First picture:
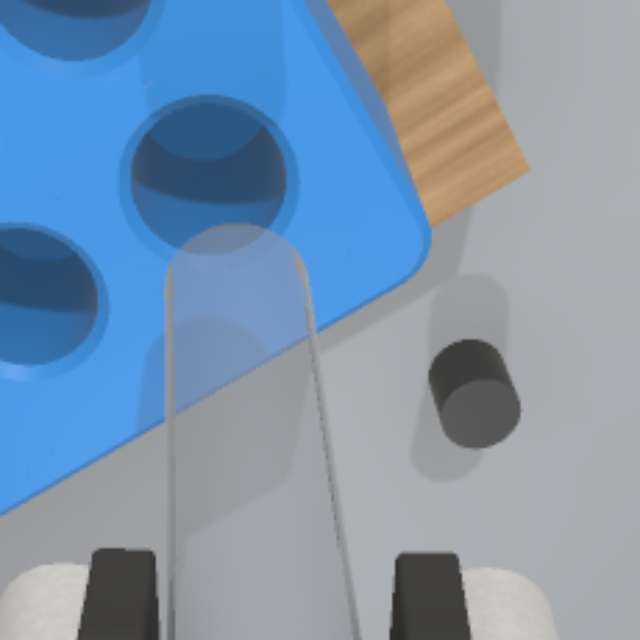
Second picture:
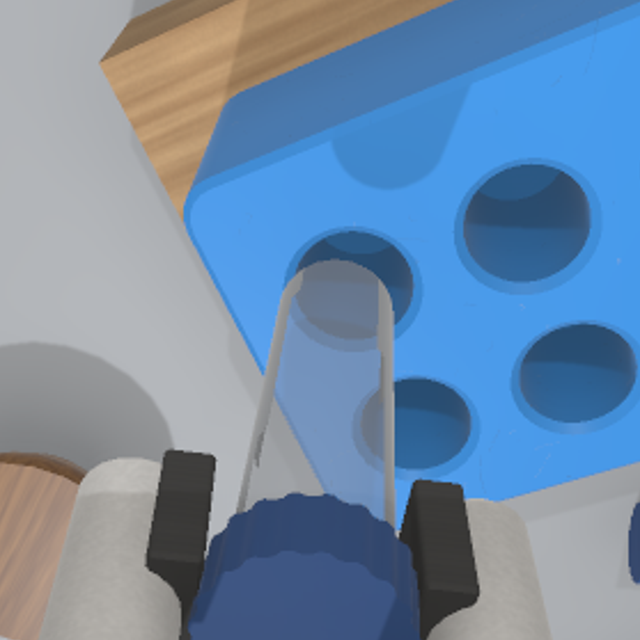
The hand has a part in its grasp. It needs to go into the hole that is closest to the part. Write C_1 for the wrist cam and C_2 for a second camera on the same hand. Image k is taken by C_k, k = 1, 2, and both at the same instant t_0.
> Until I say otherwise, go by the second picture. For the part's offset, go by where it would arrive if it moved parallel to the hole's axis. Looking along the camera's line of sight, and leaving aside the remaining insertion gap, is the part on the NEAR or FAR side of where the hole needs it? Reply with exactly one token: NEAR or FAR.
NEAR
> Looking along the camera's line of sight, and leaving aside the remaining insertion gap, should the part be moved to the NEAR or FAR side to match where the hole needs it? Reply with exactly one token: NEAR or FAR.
FAR
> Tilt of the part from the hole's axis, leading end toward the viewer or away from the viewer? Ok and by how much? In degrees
6 deg away
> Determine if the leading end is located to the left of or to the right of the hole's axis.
left
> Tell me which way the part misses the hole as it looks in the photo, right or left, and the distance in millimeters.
Left, 2.5 millimeters
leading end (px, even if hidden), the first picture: (236, 284)
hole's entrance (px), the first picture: (209, 186)
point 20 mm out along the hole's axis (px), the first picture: (213, 248)
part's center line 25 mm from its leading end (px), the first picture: (245, 399)
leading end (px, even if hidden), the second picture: (335, 312)
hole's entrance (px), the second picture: (353, 291)
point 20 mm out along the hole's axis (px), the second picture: (347, 347)
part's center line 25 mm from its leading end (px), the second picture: (329, 379)
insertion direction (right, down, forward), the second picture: [0.08, -0.62, 0.78]
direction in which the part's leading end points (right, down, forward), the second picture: [0.06, -0.53, 0.84]
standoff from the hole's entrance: 18.8 mm
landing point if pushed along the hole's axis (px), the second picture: (341, 260)
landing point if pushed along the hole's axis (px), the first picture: (230, 224)
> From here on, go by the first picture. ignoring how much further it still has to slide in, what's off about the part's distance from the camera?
it's too far
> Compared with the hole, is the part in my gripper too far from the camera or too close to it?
It's too far from the camera.
